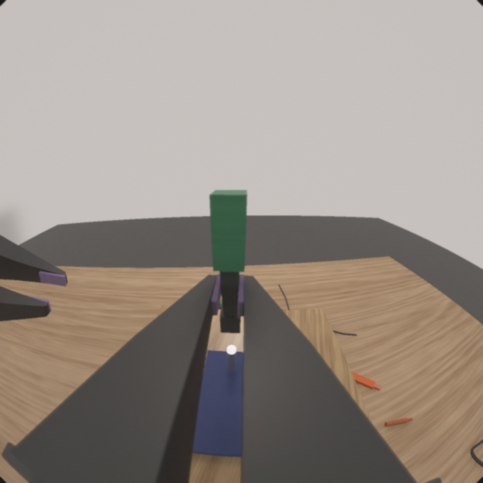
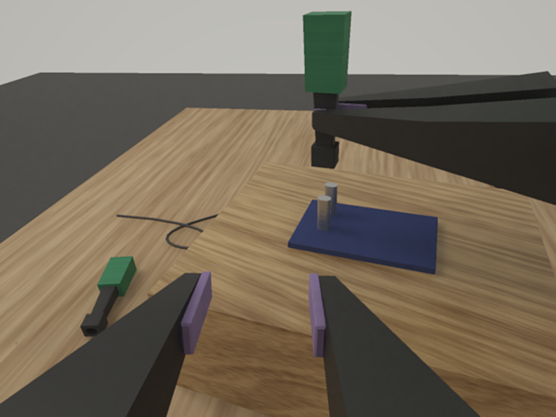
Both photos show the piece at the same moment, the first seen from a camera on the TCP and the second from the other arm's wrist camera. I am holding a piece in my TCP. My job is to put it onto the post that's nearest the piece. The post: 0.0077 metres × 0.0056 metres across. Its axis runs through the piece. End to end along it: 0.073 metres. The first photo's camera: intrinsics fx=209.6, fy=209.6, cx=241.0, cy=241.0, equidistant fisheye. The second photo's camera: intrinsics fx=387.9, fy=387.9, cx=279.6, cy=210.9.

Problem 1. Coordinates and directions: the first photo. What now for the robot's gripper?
It's lined up and straight, so push it straight on.
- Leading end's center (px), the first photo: x=230, y=325
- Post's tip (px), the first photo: x=231, y=349
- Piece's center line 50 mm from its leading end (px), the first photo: x=229, y=242
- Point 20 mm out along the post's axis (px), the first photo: x=231, y=327
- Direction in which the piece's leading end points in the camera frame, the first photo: [-0.01, 0.94, 0.34]
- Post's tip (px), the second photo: x=324, y=198
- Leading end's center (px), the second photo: x=324, y=163
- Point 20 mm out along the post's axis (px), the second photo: x=324, y=166
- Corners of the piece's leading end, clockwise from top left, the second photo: x=316, y=158, x=338, y=161, x=334, y=169, x=310, y=166
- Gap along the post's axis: 21.3 mm
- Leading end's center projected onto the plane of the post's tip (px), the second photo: x=324, y=198
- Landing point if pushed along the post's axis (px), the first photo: x=231, y=349
